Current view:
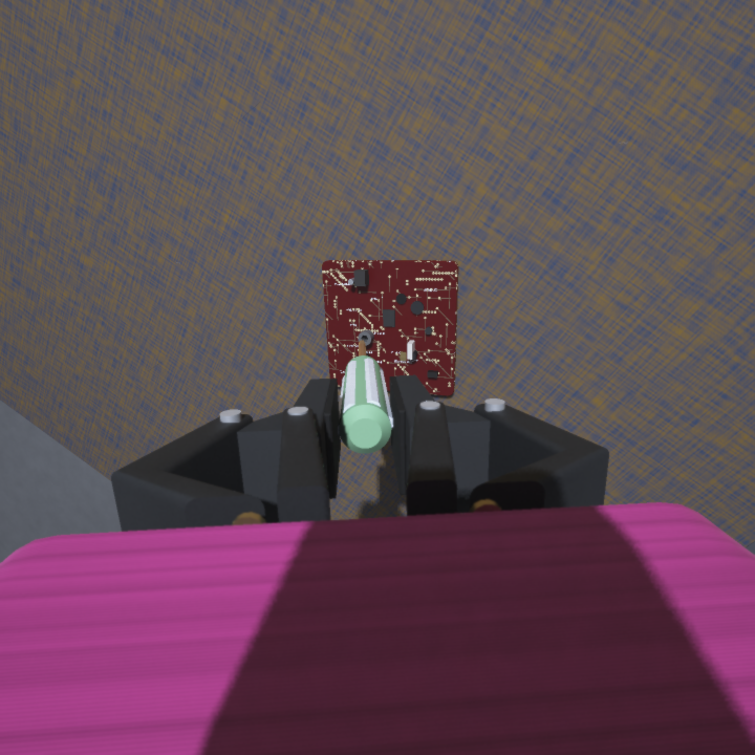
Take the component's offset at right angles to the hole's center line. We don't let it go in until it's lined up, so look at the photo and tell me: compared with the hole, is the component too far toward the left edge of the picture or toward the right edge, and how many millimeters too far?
Toward the right edge, 1.6 mm
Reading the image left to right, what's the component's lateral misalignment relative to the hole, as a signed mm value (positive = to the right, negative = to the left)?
+1.6 mm
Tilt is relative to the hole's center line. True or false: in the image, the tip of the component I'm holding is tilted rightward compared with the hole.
False
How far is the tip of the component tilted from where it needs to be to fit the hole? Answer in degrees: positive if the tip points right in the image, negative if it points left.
-19°
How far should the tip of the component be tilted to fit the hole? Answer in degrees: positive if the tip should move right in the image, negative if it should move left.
+19°
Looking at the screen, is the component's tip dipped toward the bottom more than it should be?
Yes
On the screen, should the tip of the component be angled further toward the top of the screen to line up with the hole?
Yes
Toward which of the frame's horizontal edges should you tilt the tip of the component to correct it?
Toward the top edge
